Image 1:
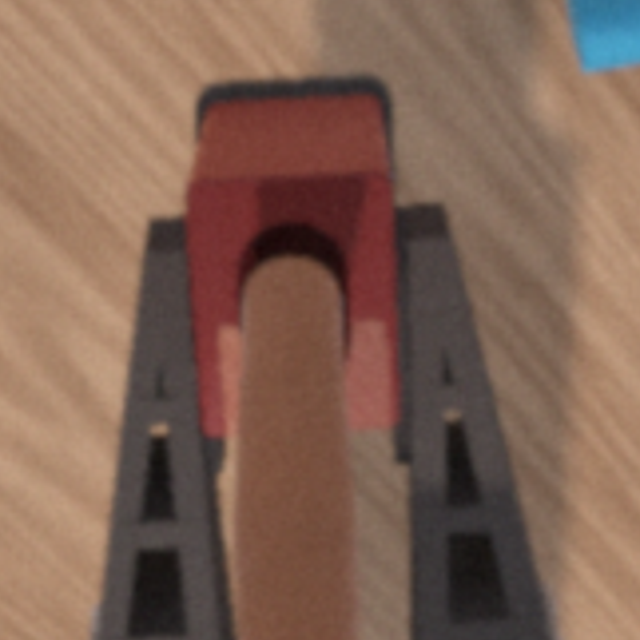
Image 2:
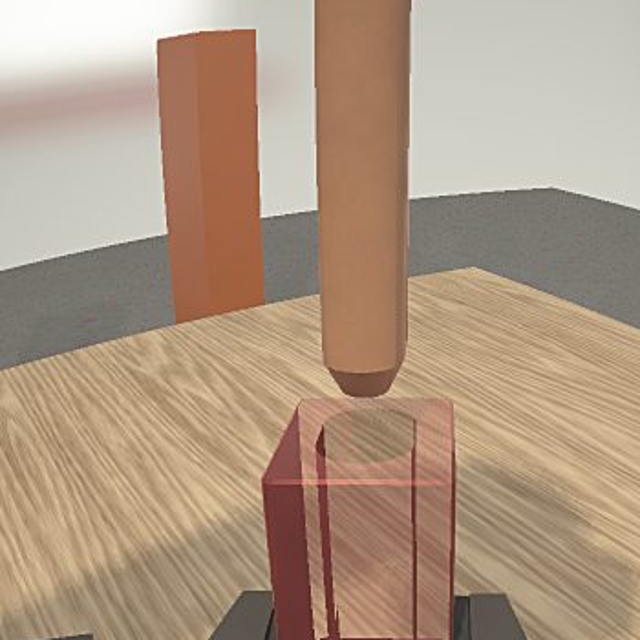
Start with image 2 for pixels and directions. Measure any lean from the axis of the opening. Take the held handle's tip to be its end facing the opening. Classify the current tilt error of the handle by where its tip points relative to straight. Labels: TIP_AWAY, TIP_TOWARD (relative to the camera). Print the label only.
TIP_AWAY

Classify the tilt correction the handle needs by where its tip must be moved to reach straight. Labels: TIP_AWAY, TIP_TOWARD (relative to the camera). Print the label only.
TIP_TOWARD

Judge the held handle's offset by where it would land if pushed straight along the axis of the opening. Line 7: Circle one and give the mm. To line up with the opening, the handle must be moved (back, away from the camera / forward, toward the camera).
Forward, toward the camera, 1.0 mm

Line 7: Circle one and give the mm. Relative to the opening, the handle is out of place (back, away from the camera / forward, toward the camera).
Back, away from the camera, 1.0 mm
